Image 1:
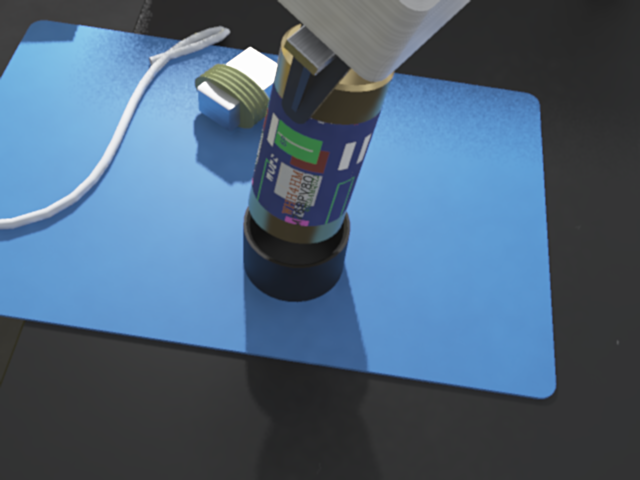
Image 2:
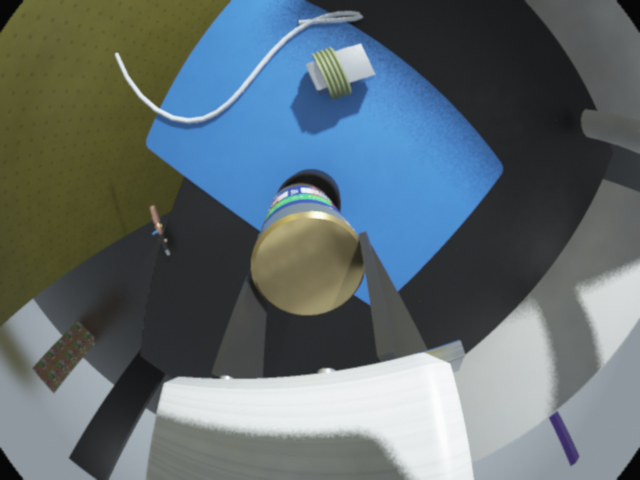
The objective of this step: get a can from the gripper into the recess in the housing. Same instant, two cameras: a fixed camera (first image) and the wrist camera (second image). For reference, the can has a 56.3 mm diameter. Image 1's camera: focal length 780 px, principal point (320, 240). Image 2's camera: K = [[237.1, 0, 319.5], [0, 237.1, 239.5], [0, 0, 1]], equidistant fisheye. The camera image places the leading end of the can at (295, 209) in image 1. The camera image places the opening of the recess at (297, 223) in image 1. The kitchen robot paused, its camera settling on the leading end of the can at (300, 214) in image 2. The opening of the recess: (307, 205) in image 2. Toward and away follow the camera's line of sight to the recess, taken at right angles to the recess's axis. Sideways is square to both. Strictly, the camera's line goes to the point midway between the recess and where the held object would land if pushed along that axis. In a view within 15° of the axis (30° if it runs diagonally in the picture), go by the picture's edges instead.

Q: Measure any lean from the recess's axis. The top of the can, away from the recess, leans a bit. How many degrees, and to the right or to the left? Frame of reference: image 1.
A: 7° to the right
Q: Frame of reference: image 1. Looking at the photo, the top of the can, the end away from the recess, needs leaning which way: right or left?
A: left
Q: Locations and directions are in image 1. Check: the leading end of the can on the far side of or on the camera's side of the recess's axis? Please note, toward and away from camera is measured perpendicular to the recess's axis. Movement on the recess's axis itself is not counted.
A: Camera's side
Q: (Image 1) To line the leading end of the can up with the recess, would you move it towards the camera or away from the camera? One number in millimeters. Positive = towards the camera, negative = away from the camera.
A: -4.8
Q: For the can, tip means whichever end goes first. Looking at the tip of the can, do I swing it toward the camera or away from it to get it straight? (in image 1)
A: Away
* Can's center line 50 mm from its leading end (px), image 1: (313, 144)
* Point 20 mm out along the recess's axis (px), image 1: (299, 202)
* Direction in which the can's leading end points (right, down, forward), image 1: [-0.22, 0.67, 0.71]
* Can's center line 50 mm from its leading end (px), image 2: (303, 231)
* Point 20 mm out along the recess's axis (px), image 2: (305, 211)
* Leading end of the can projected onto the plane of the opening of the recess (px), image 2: (303, 208)
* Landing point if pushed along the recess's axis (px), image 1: (293, 229)
